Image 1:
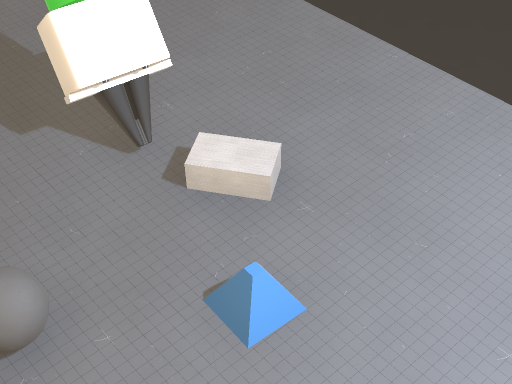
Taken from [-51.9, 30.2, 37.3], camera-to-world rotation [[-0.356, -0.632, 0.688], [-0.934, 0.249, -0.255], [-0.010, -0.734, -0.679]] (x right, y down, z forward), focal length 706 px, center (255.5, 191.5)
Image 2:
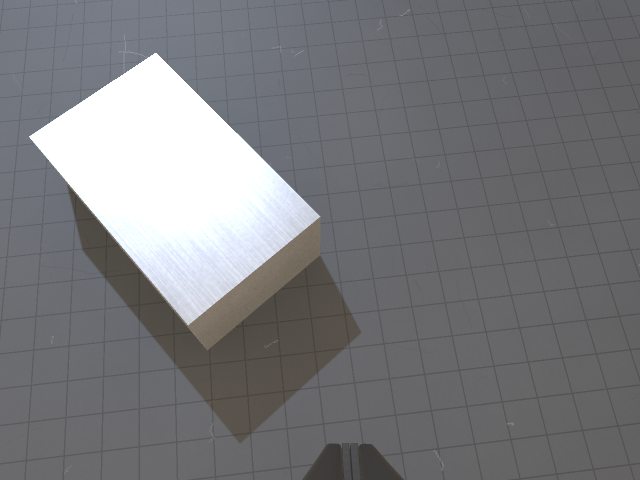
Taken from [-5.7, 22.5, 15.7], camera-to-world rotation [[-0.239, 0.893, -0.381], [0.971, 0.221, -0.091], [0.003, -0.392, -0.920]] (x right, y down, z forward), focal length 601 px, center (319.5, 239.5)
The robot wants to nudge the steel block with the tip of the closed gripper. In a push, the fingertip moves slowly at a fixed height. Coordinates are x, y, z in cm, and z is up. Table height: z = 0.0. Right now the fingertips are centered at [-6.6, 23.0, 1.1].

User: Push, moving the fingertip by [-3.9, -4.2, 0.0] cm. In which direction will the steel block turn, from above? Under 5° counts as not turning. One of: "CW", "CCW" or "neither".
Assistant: neither

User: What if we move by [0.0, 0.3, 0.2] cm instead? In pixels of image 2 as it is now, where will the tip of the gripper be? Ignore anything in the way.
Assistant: [362, 463]
